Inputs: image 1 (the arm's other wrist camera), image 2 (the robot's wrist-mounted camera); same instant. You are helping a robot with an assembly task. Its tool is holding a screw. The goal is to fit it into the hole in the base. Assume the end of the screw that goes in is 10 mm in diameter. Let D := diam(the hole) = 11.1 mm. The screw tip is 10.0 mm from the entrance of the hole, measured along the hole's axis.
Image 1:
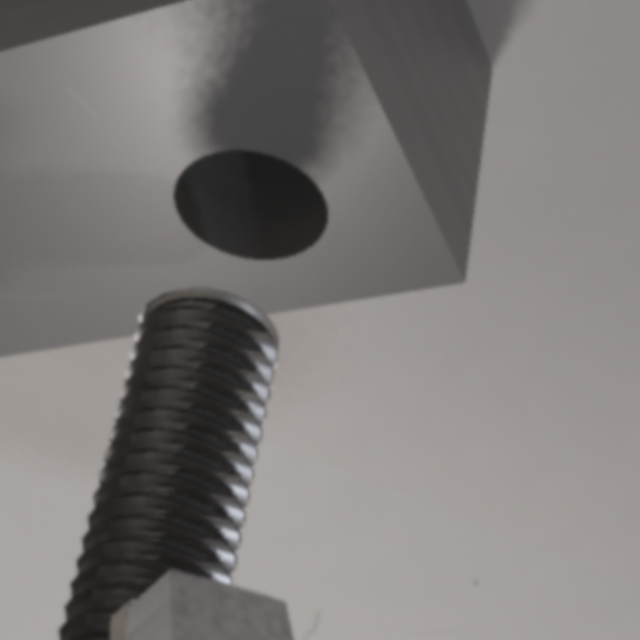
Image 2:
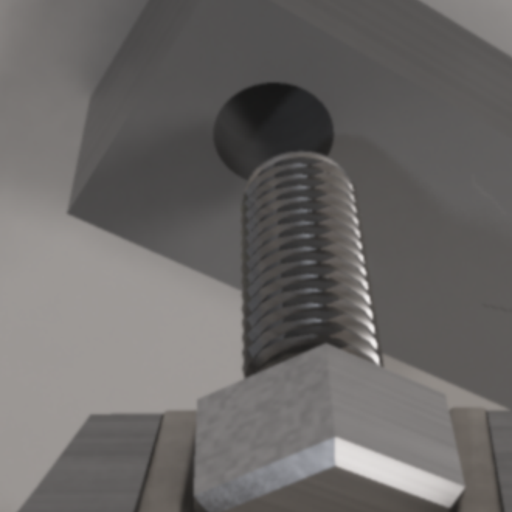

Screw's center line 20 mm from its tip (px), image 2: (312, 358)
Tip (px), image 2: (299, 197)

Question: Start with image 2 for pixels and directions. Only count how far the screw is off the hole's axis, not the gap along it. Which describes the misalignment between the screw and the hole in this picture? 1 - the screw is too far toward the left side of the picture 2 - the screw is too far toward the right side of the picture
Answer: 2

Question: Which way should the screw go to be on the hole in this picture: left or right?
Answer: left
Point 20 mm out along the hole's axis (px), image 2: (281, 271)
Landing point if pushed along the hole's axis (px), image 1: (236, 220)
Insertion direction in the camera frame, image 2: [-0.10, -0.61, 0.79]
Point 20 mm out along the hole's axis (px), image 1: (198, 441)
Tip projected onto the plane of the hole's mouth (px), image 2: (294, 135)
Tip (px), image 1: (210, 330)
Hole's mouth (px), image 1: (250, 207)
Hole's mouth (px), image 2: (273, 135)

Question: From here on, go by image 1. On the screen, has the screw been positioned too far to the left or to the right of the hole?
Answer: It has been positioned too far to the left.

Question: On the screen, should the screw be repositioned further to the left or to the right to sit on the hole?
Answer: It should be repositioned further to the right.
